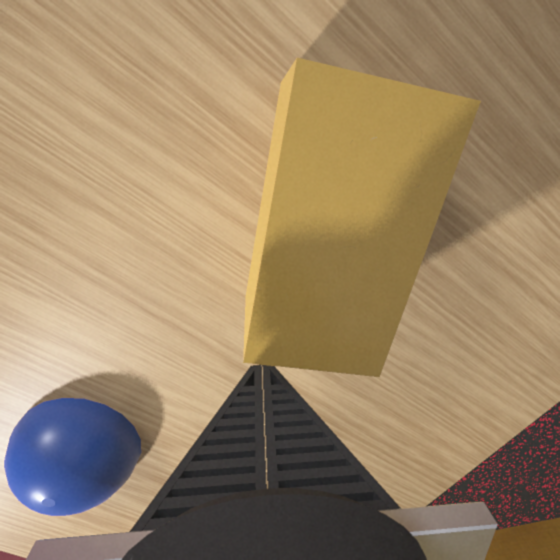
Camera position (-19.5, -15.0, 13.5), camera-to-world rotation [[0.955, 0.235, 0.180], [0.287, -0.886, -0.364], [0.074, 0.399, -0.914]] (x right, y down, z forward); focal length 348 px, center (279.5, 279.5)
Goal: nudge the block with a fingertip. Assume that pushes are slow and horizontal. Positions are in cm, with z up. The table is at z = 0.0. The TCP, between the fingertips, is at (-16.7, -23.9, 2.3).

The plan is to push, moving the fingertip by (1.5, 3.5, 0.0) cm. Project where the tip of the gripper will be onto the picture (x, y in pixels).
(328, 316)

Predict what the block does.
It slides, and turns counterclockwise by about 15° (seen from above).

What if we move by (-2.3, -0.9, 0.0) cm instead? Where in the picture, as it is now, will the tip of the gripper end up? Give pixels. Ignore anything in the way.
(199, 390)

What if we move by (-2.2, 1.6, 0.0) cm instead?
(215, 338)
